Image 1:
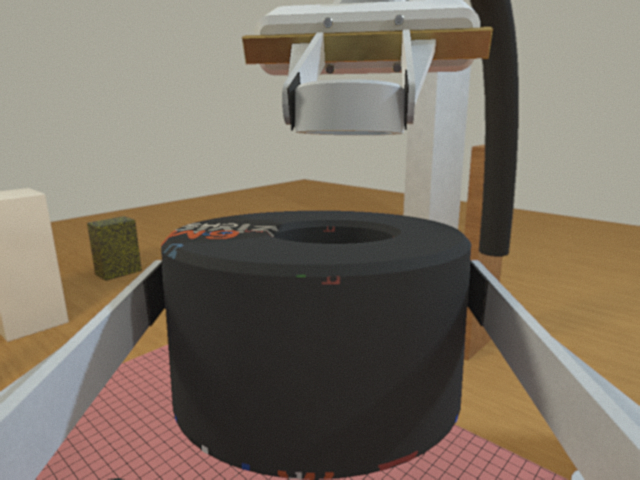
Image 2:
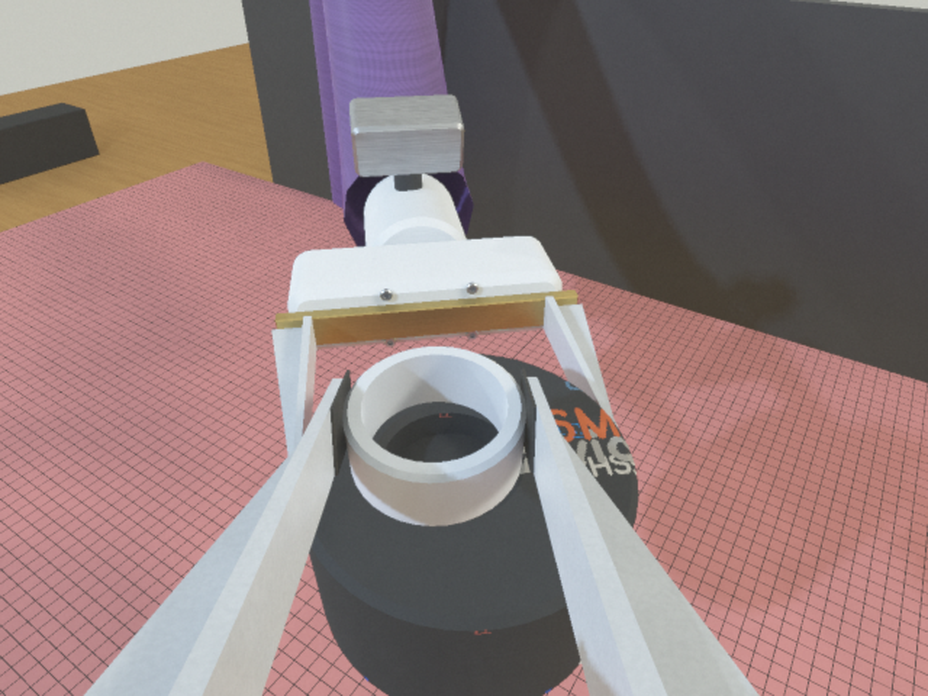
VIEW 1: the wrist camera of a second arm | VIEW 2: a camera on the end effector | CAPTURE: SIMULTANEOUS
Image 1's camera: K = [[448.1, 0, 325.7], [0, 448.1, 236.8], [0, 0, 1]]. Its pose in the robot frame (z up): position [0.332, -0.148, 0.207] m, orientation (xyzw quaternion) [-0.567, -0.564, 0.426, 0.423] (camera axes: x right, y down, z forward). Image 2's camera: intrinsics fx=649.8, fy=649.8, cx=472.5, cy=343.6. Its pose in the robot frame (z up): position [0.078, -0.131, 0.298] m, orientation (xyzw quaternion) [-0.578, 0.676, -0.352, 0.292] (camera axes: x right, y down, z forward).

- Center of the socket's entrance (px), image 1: (333, 230)
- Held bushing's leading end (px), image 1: (349, 133)
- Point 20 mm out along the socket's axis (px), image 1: (333, 163)
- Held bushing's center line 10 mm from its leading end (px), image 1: (349, 102)
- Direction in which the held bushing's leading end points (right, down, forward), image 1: [-0.01, 0.98, 0.18]
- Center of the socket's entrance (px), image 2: (449, 457)
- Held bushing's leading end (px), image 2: (436, 451)
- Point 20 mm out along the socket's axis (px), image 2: (449, 405)
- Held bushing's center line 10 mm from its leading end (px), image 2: (435, 419)
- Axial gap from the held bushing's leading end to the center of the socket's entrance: 29 mm
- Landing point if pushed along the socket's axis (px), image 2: (438, 530)
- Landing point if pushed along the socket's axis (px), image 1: (348, 219)

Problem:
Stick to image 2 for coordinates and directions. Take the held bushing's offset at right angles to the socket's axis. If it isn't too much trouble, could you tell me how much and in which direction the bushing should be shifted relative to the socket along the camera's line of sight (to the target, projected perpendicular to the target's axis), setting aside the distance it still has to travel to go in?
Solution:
22 mm away from the camera

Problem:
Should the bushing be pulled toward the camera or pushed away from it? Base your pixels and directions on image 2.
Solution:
pushed

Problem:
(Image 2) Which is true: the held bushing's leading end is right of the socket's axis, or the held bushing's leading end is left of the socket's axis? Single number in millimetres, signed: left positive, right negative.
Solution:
3

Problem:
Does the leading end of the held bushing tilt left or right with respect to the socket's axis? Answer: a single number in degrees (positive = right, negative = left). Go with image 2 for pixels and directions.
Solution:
0.7

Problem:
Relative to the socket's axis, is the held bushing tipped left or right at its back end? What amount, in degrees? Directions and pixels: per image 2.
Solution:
0.7 deg left
